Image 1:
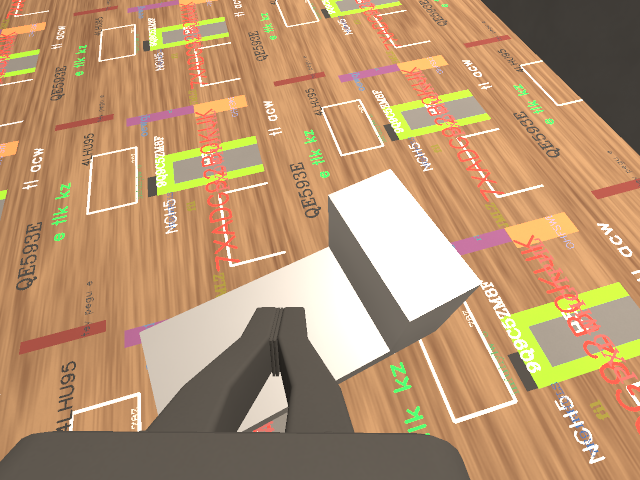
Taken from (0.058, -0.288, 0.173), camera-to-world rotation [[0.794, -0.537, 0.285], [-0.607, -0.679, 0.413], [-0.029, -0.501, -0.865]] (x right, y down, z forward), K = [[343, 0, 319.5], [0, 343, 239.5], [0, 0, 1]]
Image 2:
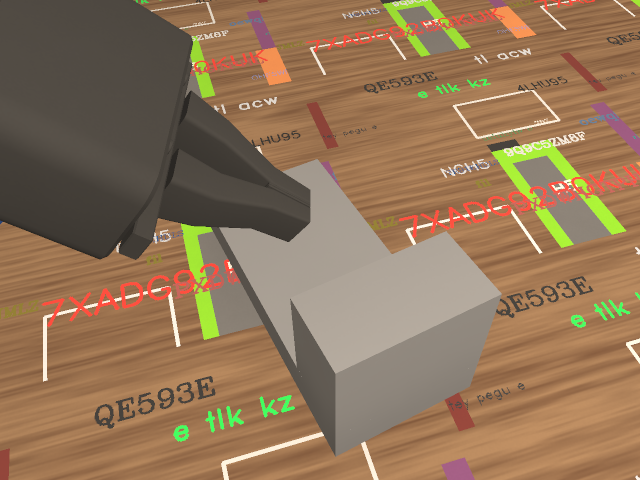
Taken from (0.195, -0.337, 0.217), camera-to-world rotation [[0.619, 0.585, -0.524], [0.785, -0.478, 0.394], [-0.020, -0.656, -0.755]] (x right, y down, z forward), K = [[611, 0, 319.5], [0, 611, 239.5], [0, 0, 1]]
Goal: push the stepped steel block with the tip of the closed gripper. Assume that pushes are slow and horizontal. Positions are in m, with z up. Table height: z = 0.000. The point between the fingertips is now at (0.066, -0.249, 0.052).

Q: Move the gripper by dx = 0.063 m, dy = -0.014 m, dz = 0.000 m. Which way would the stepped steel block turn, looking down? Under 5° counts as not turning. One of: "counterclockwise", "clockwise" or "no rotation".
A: counterclockwise

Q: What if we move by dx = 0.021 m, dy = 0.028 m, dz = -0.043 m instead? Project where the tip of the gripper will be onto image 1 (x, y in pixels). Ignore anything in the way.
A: (294, 282)

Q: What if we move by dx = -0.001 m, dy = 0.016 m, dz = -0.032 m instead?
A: (270, 318)

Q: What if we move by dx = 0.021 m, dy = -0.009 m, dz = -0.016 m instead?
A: (340, 321)
